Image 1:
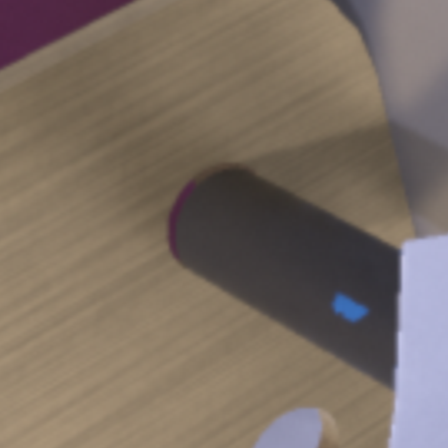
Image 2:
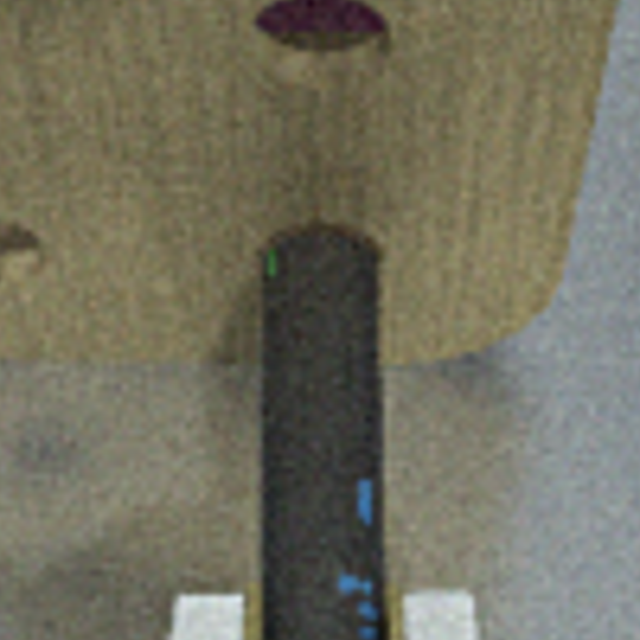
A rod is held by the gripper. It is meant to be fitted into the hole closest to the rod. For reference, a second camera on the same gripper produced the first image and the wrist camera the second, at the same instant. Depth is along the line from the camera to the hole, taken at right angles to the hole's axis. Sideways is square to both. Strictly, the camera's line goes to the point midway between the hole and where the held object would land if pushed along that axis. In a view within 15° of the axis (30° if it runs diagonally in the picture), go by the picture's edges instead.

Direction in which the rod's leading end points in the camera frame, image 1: [-0.69, -0.35, 0.63]
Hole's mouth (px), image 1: (219, 218)
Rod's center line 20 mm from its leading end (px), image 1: (379, 309)
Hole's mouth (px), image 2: (321, 256)
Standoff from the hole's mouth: 0.4 mm
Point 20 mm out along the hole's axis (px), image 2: (317, 487)
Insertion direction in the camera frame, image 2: [0.01, -0.94, 0.33]
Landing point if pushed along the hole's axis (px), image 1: (218, 220)
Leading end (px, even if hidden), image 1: (221, 222)
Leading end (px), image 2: (320, 260)
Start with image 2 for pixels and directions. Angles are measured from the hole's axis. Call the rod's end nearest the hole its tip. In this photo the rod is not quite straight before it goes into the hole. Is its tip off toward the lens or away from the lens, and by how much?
Toward the lens, 3.2°
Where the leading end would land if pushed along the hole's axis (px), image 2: (320, 255)
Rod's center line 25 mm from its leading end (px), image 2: (323, 559)
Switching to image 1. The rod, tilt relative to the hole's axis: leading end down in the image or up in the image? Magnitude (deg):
Down, 3.4°
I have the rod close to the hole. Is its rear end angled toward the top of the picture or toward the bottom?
Top
